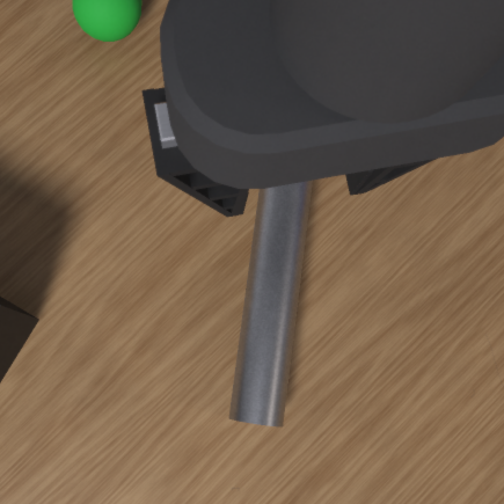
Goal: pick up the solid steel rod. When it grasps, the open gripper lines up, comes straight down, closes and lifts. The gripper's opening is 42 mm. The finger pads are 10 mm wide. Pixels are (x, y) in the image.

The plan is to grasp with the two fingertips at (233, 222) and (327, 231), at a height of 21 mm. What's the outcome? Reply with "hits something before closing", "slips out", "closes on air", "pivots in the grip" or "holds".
slips out
